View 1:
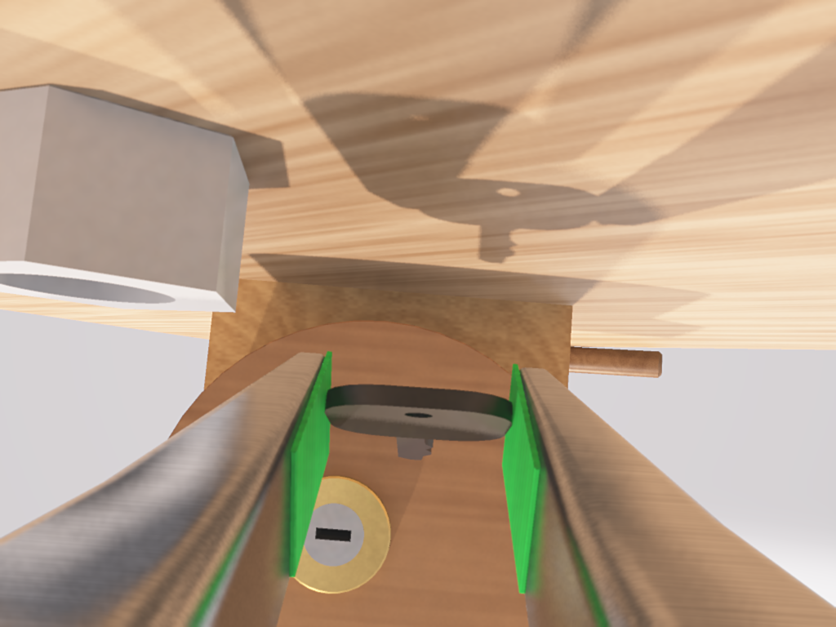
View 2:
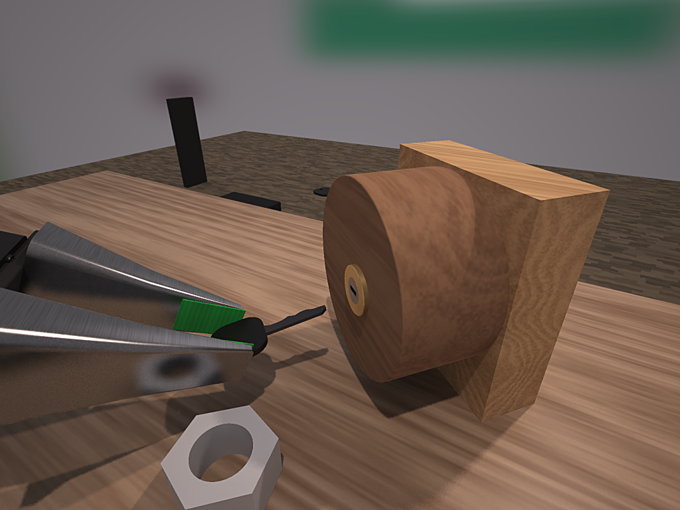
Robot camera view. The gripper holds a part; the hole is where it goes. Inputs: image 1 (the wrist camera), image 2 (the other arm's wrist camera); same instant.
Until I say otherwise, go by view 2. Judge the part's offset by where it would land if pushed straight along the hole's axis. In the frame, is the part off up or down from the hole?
down
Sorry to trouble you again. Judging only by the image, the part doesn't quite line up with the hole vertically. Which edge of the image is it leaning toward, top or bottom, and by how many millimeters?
Bottom, 5.2 mm
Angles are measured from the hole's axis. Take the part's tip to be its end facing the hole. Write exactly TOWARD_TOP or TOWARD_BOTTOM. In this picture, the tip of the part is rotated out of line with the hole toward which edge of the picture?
TOWARD_TOP
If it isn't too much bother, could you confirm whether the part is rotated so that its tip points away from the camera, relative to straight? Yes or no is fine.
No
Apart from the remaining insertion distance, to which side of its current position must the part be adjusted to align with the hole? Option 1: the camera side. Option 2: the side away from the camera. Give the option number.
1
